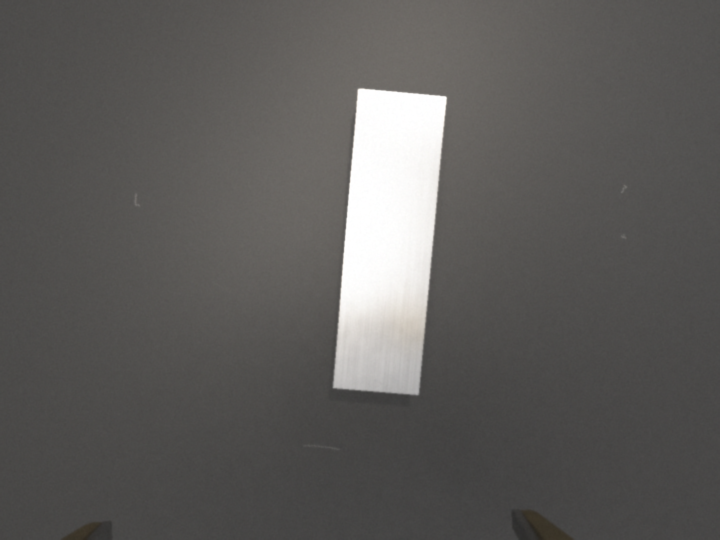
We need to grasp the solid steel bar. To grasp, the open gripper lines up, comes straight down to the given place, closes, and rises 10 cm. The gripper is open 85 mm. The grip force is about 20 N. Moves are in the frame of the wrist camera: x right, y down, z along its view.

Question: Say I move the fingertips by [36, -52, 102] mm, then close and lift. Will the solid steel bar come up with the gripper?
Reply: Yes.
